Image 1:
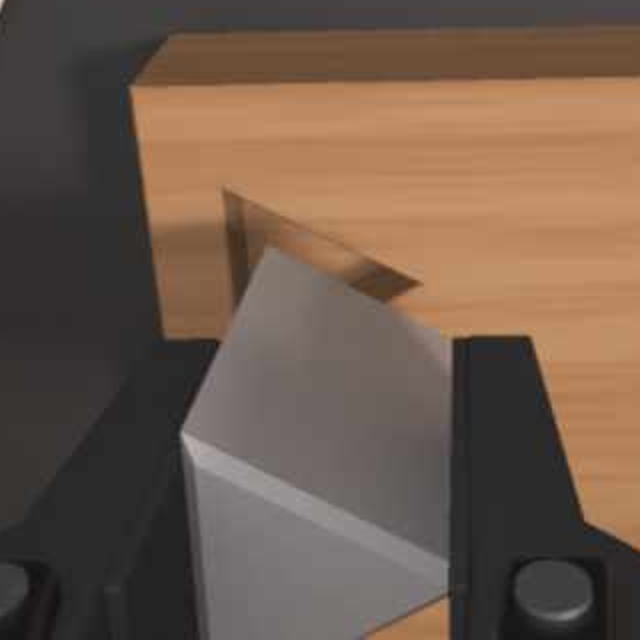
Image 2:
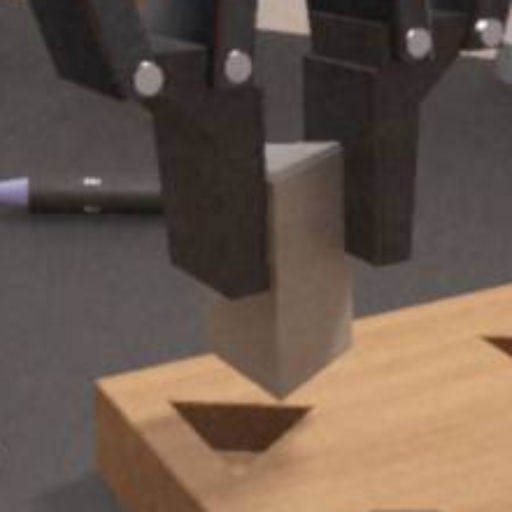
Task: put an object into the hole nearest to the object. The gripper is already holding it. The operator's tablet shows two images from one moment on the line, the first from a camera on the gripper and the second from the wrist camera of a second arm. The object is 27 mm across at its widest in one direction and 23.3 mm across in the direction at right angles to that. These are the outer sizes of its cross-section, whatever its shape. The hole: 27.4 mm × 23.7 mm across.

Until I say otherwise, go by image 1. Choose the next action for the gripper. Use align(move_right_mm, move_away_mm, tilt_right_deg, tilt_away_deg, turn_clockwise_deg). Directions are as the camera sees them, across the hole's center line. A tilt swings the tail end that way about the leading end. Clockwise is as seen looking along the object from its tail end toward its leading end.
align(-7.2, -0.2, 2, 6, 0)
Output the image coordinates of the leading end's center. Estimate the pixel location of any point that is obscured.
x=343, y=348
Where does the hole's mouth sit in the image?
x=294, y=287
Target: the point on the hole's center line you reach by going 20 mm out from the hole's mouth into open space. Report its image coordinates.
x=269, y=385
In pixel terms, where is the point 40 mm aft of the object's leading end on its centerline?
x=288, y=587
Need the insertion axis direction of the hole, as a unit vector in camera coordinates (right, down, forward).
[0.01, -0.36, 0.93]
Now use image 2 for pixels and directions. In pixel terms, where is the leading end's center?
x=280, y=371
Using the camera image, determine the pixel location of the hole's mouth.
x=239, y=425
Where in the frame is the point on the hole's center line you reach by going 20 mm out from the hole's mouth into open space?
x=242, y=328
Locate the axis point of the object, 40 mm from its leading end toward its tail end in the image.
x=273, y=155
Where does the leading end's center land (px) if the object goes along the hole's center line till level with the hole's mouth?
x=277, y=421
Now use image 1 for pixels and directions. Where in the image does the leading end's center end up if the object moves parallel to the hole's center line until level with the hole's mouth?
x=351, y=299
